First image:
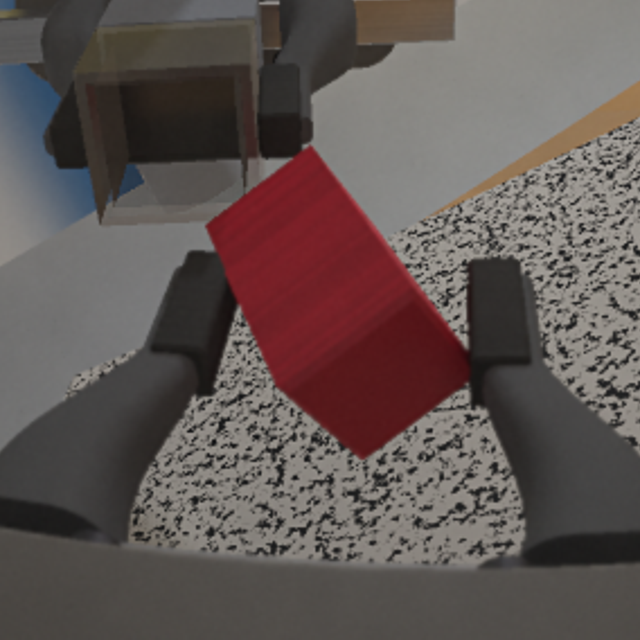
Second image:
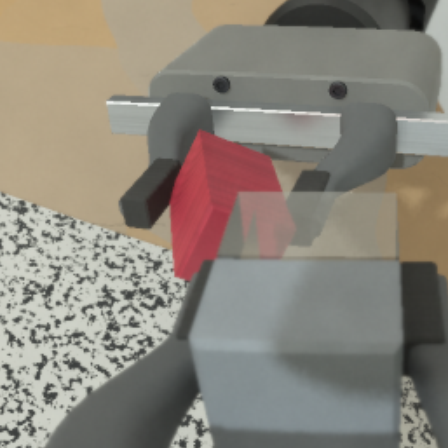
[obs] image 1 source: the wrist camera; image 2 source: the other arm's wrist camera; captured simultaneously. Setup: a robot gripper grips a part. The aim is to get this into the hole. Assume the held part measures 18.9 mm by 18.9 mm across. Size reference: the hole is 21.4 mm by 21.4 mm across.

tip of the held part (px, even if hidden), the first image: (291, 223)
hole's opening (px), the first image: (170, 149)
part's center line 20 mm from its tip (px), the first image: (338, 302)
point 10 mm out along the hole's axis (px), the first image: (162, 182)
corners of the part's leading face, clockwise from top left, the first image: (211, 222), (307, 149), (365, 223), (277, 290)
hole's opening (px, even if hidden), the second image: (320, 257)
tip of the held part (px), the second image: (235, 256)
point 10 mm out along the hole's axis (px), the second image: (324, 227)
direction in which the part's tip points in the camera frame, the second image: [0.29, 0.42, -0.86]
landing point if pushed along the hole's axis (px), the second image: (225, 289)
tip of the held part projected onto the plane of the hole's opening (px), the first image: (290, 185)
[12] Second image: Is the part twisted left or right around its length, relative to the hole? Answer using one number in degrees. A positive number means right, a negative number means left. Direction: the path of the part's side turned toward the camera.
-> 30
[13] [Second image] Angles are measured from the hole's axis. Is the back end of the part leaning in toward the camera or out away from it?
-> away
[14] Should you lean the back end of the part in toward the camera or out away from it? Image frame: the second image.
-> toward
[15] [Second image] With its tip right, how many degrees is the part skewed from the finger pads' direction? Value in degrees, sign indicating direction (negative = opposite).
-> 26
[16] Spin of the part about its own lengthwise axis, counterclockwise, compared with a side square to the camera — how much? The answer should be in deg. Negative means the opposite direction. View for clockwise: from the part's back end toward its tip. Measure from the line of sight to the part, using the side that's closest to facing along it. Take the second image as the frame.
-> 34
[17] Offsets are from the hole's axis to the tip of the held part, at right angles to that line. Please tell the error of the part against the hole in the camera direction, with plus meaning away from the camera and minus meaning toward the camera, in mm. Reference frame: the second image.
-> +12 mm
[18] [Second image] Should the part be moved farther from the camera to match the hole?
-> No
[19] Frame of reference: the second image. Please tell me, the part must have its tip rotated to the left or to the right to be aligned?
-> To the left.
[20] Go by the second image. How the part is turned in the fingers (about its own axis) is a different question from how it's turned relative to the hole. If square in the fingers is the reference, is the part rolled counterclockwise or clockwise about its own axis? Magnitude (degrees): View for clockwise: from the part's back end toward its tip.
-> 30° counterclockwise
